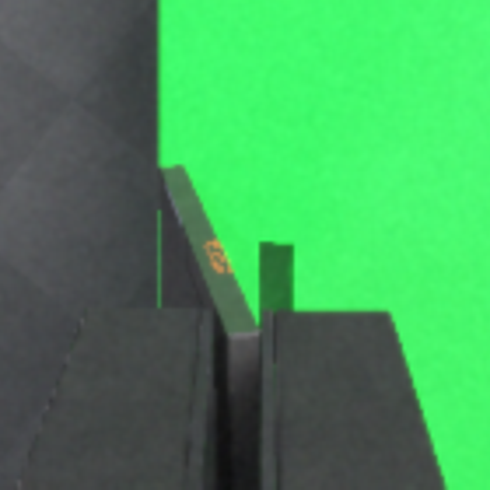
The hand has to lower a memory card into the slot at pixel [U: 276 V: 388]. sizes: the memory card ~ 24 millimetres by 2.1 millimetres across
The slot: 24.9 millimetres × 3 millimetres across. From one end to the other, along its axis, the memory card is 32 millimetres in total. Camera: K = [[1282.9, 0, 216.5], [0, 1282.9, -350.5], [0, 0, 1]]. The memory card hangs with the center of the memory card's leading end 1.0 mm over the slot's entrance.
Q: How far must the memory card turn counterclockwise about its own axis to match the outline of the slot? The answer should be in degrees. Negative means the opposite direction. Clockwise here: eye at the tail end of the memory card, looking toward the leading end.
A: 0

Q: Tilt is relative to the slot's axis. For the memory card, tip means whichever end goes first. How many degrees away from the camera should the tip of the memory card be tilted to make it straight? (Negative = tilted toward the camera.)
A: -4°

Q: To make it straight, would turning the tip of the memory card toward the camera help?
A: Yes

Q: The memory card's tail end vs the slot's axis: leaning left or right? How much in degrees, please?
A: 12° right

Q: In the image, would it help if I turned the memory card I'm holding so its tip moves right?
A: Yes

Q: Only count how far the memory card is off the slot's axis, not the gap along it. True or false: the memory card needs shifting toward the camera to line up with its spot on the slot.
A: False
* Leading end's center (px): [172, 309]
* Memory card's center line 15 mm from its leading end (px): [201, 397]
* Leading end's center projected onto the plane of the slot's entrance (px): [173, 303]
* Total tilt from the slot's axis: 12°
